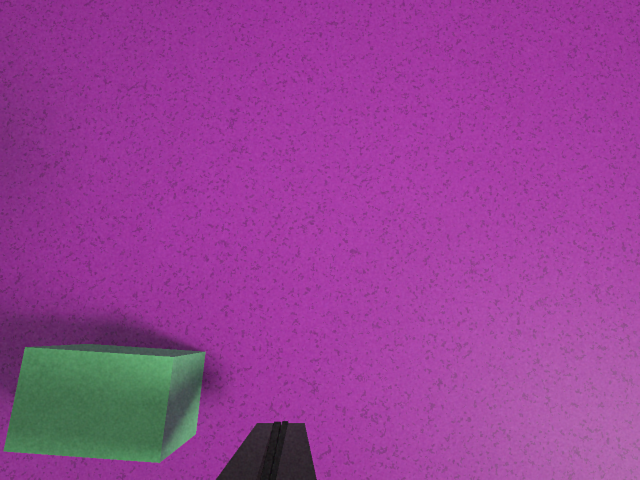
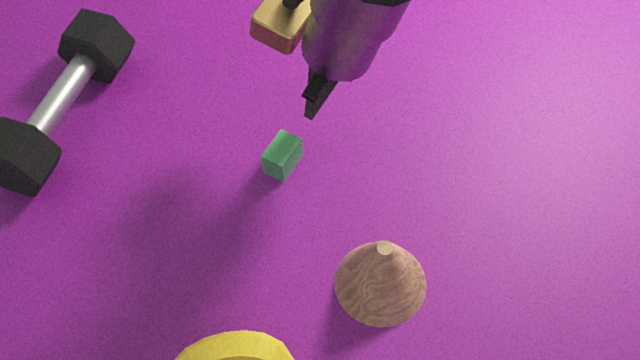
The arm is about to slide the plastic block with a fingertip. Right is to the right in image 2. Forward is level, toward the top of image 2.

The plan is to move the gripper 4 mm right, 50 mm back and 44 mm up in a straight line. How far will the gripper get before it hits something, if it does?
All the way
